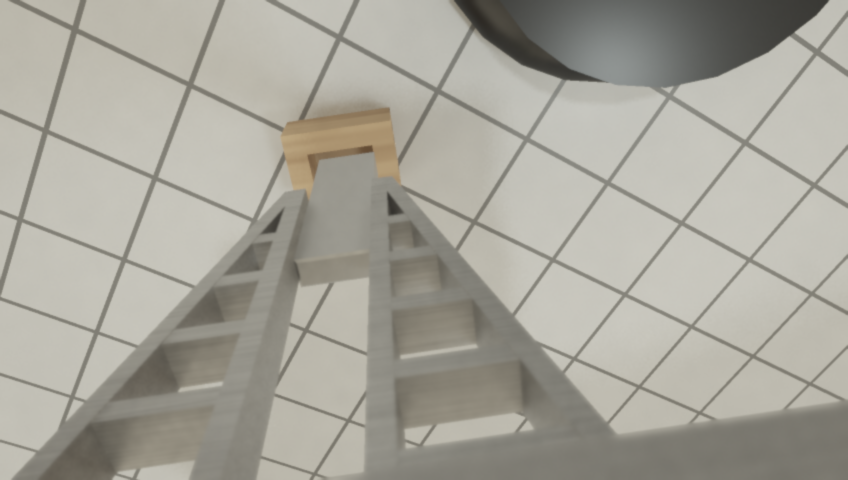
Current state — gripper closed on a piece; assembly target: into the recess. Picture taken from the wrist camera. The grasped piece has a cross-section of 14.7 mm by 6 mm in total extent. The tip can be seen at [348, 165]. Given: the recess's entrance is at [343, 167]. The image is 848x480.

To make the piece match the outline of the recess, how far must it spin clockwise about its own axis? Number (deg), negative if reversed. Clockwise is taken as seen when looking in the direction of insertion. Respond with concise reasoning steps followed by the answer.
Across its tip, its midline runs from [323, 169] to [374, 162]
Matched to the recess, that would run from [323, 169] to [374, 162]
So it's rolled about 0°
=> 0
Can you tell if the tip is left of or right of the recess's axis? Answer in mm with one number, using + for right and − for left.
1.6
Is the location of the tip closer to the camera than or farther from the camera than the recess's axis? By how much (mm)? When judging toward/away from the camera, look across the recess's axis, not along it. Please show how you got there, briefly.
Tip at [348, 165], recess at [343, 167]
Gap along the axis ≈ 25.6 mm
Pushed straight in, it lands at [352, 137]
Its miss has a component of 30.8 px closer to the camera
Scale that way ≈ 3.07 px/mm
Offset = 30.8 / 3.07 = 10.0 mm
=> closer, 10.0 mm
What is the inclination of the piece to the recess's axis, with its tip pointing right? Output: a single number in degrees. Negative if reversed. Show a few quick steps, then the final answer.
Tip at [348, 165]
50 mm back along its center line: [338, 253]
If it were straight, that would be at [338, 253]
The difference has a component of 0.0 px left
At about 5.19 px/mm, that's 0.0 / 5.19 = 0.0 mm
Its tail end leans asin(0.0 / 50) = 0° that way
=> 0
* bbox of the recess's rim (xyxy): [307, 145, 378, 188]
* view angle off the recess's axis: 20 degrees
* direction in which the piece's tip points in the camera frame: [-0.07, -0.45, 0.89]
